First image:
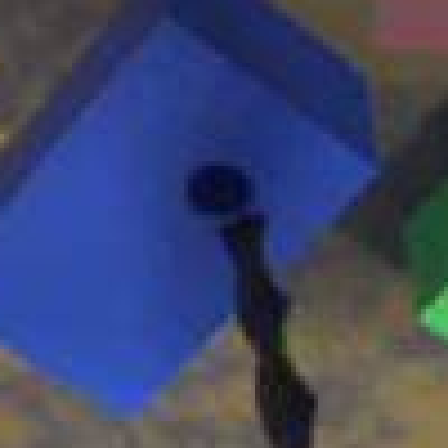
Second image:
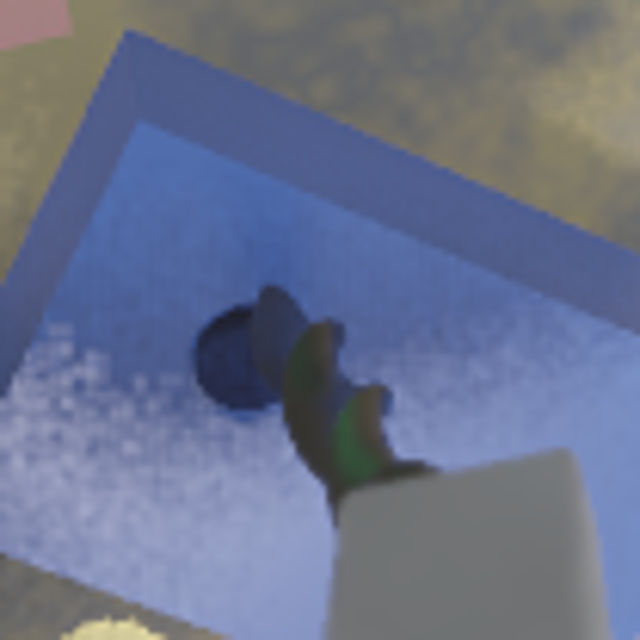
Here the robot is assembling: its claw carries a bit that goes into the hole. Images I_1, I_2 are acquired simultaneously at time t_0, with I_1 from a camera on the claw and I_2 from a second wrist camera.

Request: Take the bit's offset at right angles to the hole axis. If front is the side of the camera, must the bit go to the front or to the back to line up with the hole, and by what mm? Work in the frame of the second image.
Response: To the back, 3 mm.
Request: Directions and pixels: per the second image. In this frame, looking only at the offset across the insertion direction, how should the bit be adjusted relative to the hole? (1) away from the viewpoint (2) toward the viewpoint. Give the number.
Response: 1
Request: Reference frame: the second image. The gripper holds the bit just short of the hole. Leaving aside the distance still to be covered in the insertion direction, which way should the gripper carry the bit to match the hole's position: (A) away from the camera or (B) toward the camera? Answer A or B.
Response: A
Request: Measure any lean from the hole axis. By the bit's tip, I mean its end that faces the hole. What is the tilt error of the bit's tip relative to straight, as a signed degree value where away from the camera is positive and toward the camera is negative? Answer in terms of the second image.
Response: +9°
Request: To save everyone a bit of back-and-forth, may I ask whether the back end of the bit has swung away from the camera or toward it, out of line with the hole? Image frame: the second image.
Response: Toward
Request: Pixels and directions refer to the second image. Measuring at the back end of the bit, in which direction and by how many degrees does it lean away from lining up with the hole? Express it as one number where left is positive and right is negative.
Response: -4°
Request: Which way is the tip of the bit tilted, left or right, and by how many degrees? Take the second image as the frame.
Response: Left, 4 degrees
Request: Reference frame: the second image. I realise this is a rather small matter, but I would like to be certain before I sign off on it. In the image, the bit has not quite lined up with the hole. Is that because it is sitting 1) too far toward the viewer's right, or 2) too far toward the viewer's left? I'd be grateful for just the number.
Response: 1
